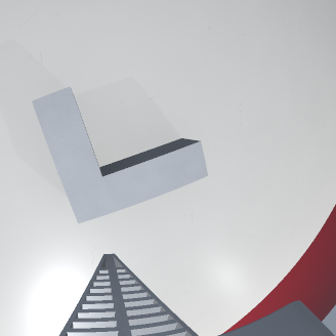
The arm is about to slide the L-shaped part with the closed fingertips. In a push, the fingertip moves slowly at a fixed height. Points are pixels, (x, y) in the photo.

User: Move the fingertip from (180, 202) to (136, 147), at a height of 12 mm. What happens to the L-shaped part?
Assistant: It slides, and turns counterclockwise by about 25° (seen from above).
